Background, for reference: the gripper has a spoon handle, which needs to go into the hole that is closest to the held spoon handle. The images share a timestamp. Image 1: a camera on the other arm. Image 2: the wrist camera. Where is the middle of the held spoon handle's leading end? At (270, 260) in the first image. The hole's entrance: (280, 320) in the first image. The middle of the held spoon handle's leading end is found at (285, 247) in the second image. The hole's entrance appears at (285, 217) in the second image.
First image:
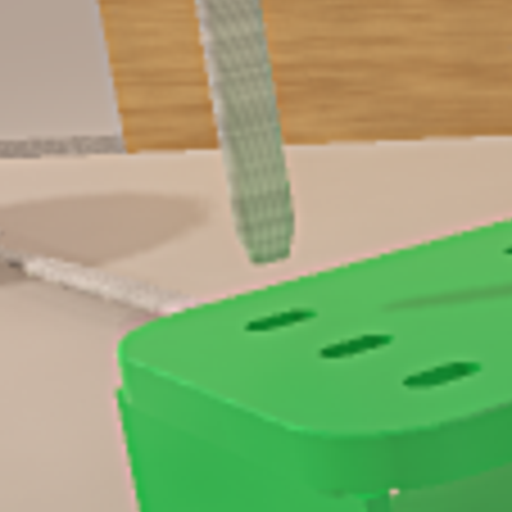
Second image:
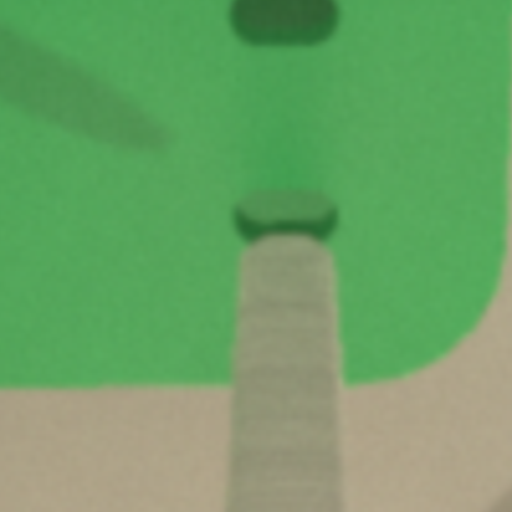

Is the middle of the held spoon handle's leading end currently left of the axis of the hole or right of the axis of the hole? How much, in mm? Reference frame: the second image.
0.0 mm
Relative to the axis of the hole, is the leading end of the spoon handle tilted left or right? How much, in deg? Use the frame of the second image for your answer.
0°
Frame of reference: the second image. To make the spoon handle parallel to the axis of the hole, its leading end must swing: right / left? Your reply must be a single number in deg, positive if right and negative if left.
0
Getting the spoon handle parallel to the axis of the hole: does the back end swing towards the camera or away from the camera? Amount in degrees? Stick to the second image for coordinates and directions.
0°
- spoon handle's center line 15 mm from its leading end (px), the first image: (251, 141)
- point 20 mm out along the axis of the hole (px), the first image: (254, 163)
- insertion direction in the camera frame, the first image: [0.11, 0.92, 0.37]
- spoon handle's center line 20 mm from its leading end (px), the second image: (286, 338)
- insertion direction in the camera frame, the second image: [0.01, -0.38, 0.93]
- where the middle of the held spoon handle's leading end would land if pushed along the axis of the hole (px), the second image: (285, 217)
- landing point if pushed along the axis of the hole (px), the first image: (280, 320)
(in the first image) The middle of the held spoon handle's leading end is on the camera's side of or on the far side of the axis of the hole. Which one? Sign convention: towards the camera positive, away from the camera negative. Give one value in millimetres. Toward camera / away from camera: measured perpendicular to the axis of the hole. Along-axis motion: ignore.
0.0
